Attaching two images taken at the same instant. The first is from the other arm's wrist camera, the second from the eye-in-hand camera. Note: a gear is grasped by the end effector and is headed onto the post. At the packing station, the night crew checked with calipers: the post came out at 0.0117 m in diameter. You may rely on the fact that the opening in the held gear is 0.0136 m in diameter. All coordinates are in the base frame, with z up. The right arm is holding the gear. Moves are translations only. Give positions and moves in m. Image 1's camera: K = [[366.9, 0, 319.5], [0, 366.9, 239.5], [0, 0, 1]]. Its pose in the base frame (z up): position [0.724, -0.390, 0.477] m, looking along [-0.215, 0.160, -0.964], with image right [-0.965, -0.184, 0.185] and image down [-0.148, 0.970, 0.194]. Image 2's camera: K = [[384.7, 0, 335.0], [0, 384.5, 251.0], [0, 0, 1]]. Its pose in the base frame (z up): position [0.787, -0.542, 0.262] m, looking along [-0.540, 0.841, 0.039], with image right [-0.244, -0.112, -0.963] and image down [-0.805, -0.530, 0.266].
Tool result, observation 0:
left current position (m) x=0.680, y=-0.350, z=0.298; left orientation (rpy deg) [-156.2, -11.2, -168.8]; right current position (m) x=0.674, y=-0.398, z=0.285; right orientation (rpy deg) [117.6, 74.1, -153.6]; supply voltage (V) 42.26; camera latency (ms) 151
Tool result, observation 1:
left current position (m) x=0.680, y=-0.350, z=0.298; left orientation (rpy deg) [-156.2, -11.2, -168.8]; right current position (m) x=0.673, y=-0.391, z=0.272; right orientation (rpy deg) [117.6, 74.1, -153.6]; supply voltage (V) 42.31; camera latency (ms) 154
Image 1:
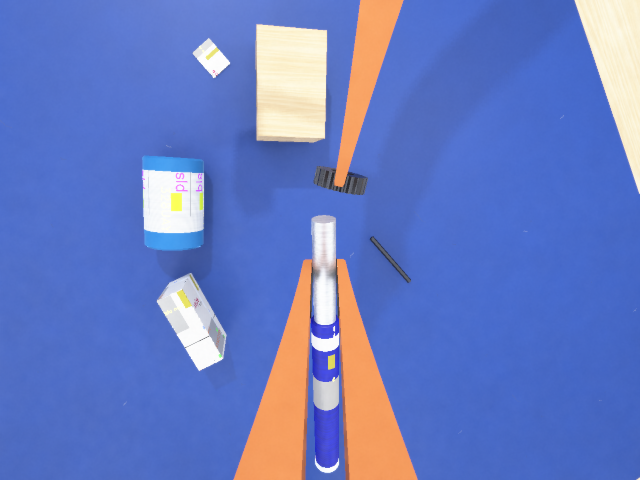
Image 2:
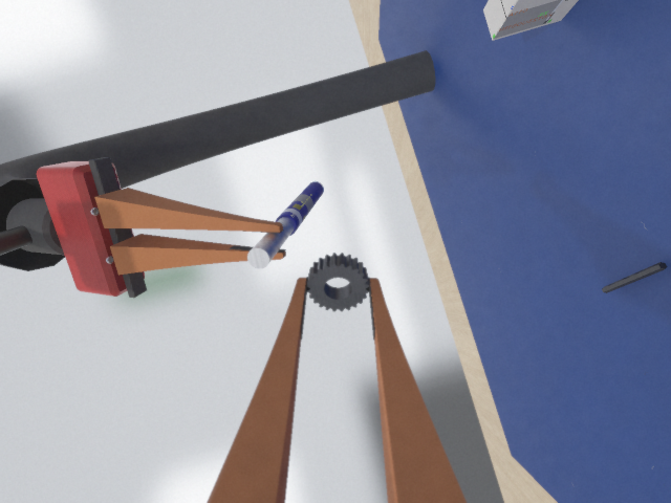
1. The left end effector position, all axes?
x=0.680, y=-0.350, z=0.298
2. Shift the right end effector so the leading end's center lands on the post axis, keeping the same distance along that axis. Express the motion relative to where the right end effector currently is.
x=0.015, y=0.011, z=0.038
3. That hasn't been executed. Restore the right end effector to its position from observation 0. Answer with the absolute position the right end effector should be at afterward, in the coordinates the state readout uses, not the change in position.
x=0.674, y=-0.398, z=0.285
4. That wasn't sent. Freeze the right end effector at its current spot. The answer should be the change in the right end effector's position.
x=0.000, y=0.000, z=0.000
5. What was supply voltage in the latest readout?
42.31 V
